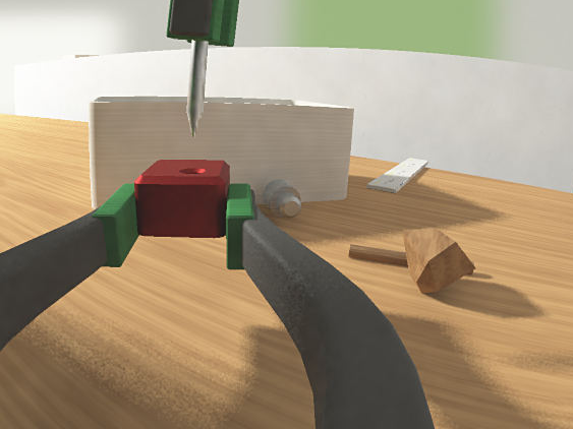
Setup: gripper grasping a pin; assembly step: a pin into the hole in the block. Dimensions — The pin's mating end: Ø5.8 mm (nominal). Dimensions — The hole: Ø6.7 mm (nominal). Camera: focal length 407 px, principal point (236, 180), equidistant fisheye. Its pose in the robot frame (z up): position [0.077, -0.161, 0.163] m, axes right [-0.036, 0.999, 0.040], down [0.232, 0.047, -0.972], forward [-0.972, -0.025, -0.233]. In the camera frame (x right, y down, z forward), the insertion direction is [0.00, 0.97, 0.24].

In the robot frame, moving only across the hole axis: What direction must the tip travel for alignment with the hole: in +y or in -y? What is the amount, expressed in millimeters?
-y, 0.2 mm

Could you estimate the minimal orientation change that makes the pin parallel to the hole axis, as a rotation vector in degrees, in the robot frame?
[3, 8, 0]

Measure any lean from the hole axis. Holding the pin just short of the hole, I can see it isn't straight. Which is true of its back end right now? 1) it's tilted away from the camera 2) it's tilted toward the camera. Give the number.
1

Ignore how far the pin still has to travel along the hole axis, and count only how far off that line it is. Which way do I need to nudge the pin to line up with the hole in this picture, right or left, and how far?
Left, 0.6 mm

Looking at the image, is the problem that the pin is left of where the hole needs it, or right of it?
It's right of it.

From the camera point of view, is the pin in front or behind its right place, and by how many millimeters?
Behind, 3.1 mm

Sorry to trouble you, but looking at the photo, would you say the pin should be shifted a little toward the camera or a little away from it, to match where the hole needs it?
toward

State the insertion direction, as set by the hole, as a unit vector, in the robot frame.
[0.00, 0.04, -1.00]

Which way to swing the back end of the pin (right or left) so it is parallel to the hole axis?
Left

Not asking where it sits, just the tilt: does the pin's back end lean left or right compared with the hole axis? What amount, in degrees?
Right, 4°

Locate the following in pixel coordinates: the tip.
(193, 136)

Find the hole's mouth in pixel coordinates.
(192, 170)

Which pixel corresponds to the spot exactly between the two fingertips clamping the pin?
(201, 42)

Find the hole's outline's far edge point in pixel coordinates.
(192, 168)

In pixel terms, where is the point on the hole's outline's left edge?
(182, 171)

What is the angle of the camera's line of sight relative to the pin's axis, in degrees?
90°

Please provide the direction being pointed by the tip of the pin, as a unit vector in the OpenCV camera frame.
[-0.07, 0.99, 0.11]

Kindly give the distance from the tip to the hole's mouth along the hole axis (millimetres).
11.4 mm

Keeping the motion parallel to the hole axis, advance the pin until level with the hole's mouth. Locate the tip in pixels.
(194, 169)
